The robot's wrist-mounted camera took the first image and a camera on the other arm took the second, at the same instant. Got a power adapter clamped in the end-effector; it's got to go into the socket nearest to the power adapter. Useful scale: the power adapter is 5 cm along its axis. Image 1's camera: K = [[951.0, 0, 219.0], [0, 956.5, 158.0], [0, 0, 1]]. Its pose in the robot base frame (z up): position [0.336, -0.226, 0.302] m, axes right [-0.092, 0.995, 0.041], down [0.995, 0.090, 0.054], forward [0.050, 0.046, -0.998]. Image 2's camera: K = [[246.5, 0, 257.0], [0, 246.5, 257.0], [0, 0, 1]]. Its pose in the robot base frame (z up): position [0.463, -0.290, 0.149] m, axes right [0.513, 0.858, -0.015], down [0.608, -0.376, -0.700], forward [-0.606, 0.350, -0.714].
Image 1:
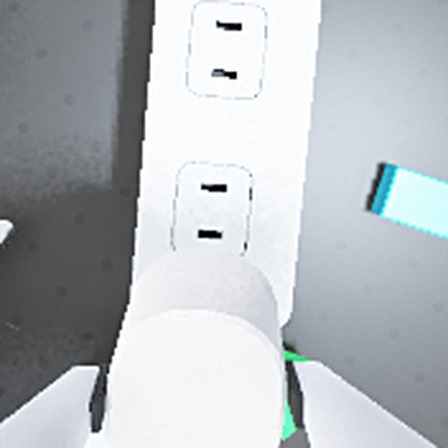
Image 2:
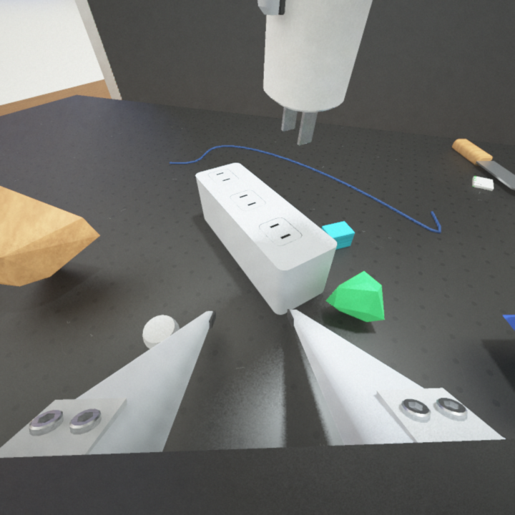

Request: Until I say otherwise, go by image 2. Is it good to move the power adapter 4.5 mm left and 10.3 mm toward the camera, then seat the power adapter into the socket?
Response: No. That move goes the wrong way. Swing the power adapter's tail end 4° left and 8° away from the camera, pivoting on its tip. Shift the power adapter 4.5 mm left and 10.3 mm away from the camera. Then guide it straight in.
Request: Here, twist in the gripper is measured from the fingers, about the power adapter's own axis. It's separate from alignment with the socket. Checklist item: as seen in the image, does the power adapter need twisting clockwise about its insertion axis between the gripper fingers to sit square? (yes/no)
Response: No
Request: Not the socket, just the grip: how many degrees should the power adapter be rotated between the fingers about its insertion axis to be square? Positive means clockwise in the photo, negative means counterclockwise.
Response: -8°
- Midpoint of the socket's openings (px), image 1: (212, 211)
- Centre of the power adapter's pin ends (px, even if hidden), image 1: (203, 296)
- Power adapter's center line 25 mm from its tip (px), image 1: (200, 344)
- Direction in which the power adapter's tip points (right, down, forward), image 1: [0.01, -0.20, 0.98]
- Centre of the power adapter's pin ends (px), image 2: (295, 136)
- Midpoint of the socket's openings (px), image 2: (279, 230)
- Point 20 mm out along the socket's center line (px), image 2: (281, 204)
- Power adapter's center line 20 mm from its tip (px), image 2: (304, 84)
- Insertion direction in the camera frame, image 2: [0.01, 0.70, 0.71]
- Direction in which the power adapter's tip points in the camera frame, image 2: [-0.03, 0.58, 0.81]
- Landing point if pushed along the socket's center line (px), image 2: (286, 241)
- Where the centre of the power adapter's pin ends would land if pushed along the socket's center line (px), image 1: (198, 250)
